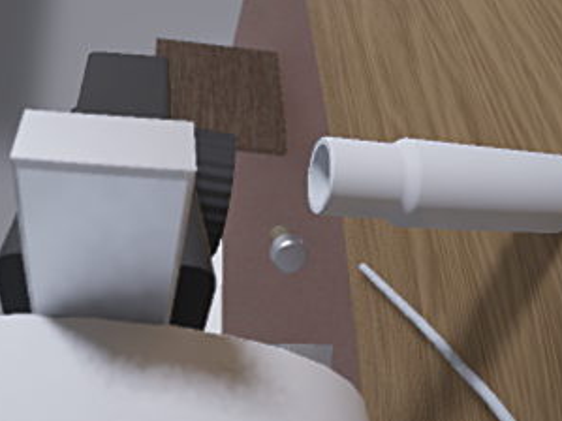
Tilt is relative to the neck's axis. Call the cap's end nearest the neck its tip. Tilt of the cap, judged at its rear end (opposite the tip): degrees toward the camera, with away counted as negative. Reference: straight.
-1.9°
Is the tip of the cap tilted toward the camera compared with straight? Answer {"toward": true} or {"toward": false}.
{"toward": true}
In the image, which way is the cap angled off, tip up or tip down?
Tip down
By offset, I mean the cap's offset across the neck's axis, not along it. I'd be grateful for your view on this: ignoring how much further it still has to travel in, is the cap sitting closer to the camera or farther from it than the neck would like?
closer
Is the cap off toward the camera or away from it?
toward
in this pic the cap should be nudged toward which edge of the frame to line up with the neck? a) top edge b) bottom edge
a
